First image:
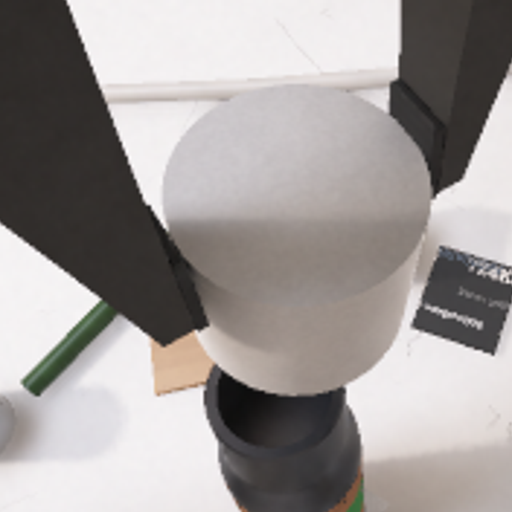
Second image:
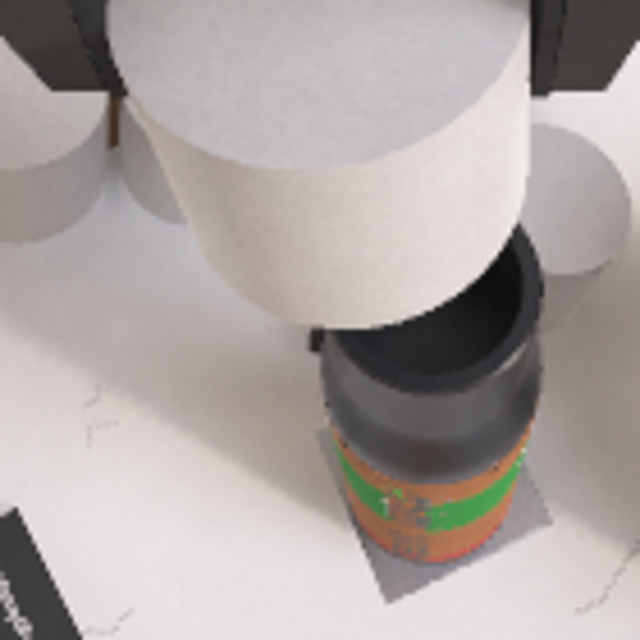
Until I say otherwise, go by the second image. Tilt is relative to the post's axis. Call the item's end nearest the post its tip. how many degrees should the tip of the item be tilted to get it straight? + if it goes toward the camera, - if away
-4°

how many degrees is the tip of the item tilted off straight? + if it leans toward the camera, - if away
+4°

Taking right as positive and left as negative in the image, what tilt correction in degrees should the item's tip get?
-3°

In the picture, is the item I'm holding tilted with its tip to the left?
No

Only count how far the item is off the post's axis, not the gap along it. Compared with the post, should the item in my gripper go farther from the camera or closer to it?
It should go closer to the camera.

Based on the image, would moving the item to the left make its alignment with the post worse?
Yes

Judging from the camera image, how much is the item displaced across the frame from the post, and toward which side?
7.1 mm toward the left
